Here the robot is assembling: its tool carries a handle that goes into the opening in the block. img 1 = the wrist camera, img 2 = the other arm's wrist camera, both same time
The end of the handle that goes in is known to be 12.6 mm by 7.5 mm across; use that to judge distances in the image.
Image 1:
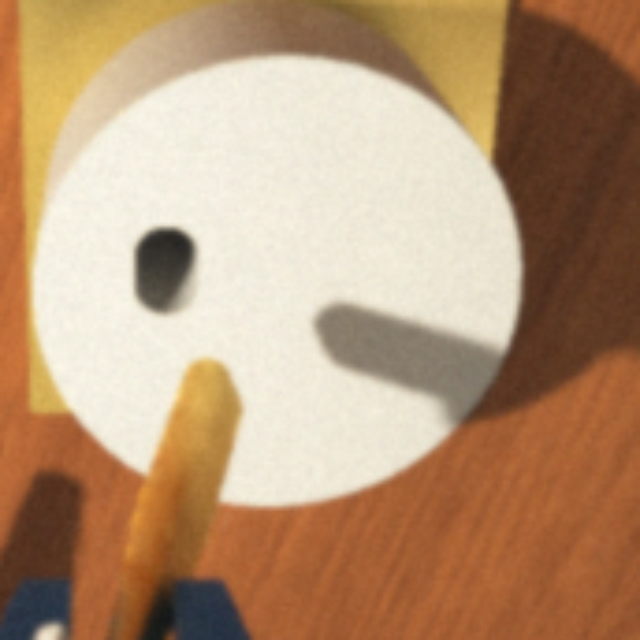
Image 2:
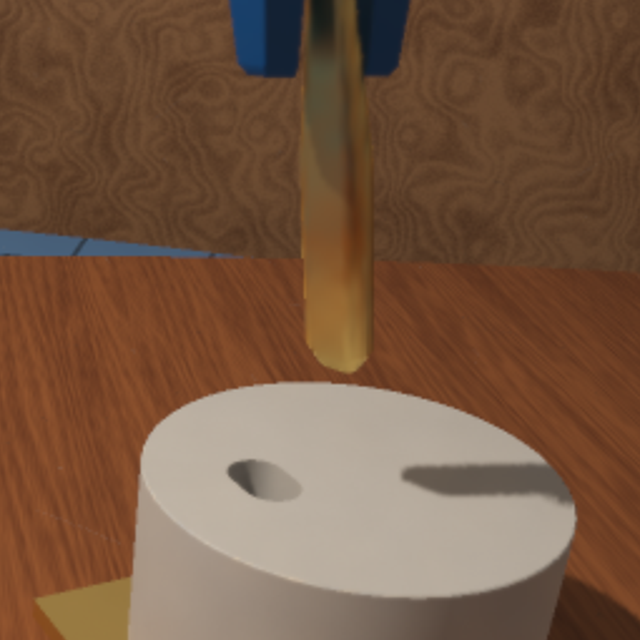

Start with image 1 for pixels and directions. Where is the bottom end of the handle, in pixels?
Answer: [217, 380]
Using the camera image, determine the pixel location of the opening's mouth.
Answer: [166, 271]
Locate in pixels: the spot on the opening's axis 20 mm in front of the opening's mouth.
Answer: [169, 318]
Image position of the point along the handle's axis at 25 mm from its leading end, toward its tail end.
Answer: [190, 467]
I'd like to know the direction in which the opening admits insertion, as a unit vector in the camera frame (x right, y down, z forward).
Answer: [0.00, -0.40, 0.92]
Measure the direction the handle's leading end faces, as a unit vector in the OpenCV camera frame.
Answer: [0.21, -0.46, 0.86]
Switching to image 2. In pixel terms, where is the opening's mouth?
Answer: [264, 480]
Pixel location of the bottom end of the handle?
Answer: [339, 362]
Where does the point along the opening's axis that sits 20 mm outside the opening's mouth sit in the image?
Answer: [276, 381]
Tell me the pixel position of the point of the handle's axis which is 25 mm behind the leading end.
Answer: [338, 236]
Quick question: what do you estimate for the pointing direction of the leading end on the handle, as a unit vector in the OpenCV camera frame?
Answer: [0.10, 0.77, 0.63]
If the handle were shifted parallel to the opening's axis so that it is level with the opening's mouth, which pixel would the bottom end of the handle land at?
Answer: [321, 492]
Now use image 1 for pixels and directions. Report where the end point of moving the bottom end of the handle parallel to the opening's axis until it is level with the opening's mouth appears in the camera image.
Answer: [208, 313]
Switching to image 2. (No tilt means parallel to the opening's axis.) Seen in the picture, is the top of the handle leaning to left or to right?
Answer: left
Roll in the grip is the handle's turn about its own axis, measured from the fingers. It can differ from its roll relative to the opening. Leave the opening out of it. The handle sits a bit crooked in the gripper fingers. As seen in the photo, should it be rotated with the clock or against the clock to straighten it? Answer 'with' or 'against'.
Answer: with
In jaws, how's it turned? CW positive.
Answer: -24°
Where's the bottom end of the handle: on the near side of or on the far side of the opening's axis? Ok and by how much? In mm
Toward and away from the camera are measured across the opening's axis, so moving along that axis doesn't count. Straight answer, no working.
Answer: 2 mm to the near side
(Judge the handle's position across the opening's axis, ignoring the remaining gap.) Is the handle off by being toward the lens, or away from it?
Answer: Toward the lens, 2 mm.
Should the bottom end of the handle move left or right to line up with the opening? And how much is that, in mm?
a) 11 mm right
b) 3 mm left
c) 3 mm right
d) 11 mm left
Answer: d
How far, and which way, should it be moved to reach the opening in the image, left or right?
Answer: 11 mm left
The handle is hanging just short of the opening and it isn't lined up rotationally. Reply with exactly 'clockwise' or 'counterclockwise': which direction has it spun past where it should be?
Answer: counterclockwise
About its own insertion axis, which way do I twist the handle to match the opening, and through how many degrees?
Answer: Clockwise, through 23 degrees.
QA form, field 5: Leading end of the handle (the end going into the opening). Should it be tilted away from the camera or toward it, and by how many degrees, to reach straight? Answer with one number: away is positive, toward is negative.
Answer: -11°
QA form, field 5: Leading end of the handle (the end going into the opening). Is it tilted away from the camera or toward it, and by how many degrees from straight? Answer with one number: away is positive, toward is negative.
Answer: 11°
